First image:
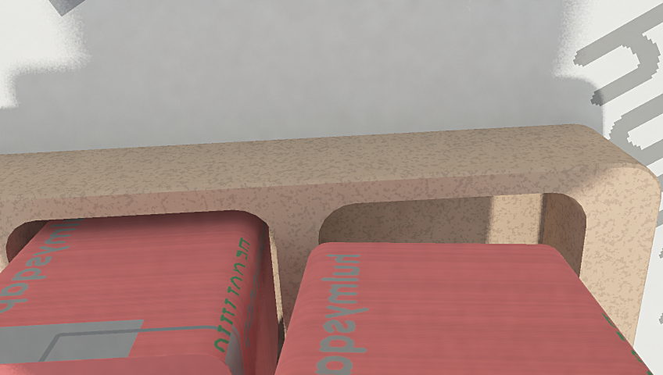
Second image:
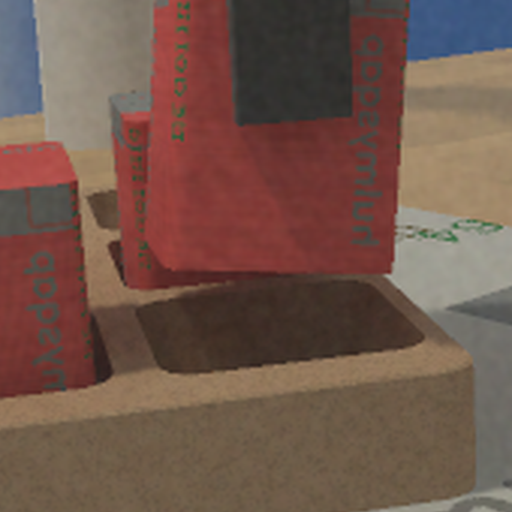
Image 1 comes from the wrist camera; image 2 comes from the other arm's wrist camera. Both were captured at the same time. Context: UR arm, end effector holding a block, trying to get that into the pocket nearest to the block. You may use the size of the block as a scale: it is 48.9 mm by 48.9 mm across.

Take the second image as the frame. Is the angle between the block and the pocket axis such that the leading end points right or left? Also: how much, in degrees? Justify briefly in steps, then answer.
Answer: Leading end at (263, 255)
20 mm back along its center line: (267, 165)
If it were straight, that would be at (258, 167)
The difference has a component of 9.9 px right
At about 4.55 px/mm, that's 9.9 / 4.55 = 2.2 mm
Its rear end leans asin(2.2 / 20) = 6° that way, so its leading end points left
Answer: Left, 6 deg
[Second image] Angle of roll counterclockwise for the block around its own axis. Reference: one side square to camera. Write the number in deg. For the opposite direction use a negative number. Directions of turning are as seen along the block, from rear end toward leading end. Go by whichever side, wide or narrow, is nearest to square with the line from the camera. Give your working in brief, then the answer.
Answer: Across its leading end, its midline runs from (153, 252) to (370, 258)
Square to the camera, that would run from (152, 249) to (373, 260)
So it's rolled about 10° counterclockwise
Answer: 10
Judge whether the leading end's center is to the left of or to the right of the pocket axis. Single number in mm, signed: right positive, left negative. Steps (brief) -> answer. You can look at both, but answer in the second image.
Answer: Leading end at (263, 255), pocket at (273, 322)
Gap along the axis ≈ 13.8 mm
Pushed straight in, it lands at (266, 314)
Its miss has a component of 6.5 px left
Scale that way ≈ 4.5 px/mm
Offset = 6.5 / 4.5 = 1.4 mm
Answer: -1.4
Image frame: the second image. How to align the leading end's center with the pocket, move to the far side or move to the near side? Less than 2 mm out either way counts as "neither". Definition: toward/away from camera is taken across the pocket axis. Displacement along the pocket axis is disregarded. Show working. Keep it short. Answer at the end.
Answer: The second image: leading end at (263, 255), pocket at (273, 322)
The first image: leading end at (430, 355), pocket at (449, 312)
Let g be the gap along the axis, d the offset away from the second image's camera, and s the offset to the right in the second image
s ≈ -1.4 mm
In the second image it looks 15.1 mm out along the axis: 0.96 g + 0.29 d = 15.1
In the first image it looks -6.4 mm across the axis (right is positive): -0.88 d + 0.47 s = -6.4
Solving: g = 13.8 mm, d = 6.5 mm
Answer: Near side
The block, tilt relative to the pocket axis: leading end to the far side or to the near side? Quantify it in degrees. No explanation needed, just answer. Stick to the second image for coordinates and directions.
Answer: Near side, 7 deg
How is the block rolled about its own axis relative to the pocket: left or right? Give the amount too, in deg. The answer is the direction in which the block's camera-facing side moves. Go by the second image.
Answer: Left, 1 deg
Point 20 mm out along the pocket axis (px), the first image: (470, 373)
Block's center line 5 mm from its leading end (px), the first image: (433, 369)
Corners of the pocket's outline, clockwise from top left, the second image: (130, 303), (364, 277), (435, 345), (163, 378)
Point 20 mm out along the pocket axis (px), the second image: (268, 234)
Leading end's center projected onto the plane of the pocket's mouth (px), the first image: (419, 315)
